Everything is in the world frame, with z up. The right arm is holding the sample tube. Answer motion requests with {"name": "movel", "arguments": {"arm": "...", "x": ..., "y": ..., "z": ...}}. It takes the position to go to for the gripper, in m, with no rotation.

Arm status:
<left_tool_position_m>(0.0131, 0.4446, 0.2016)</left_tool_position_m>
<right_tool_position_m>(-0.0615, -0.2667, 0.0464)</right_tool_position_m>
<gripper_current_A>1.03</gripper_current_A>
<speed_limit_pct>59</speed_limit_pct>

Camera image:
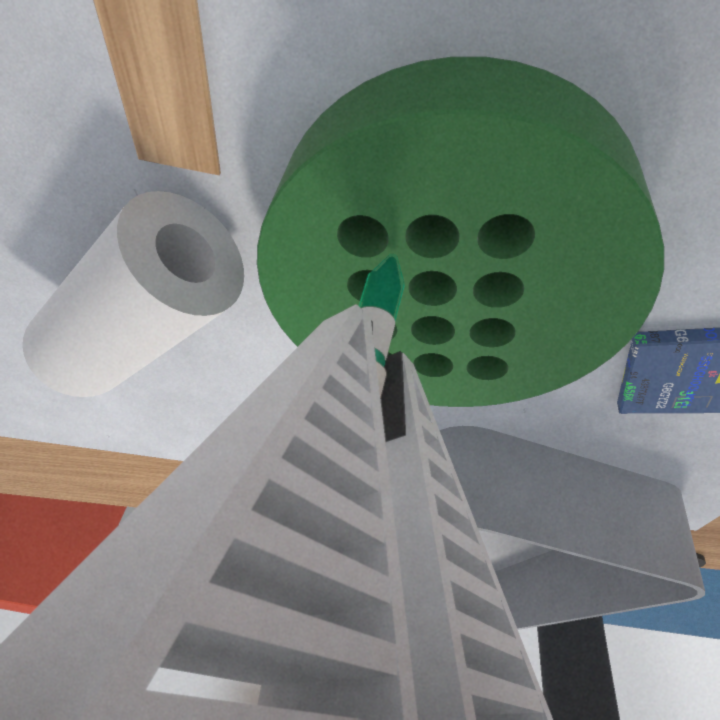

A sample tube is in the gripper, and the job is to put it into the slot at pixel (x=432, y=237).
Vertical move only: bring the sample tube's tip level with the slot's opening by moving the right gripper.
{"name": "movel", "arguments": {"arm": "right", "x": -0.0615, "y": -0.2667, "z": 0.0446}}
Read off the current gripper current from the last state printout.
1.03 A
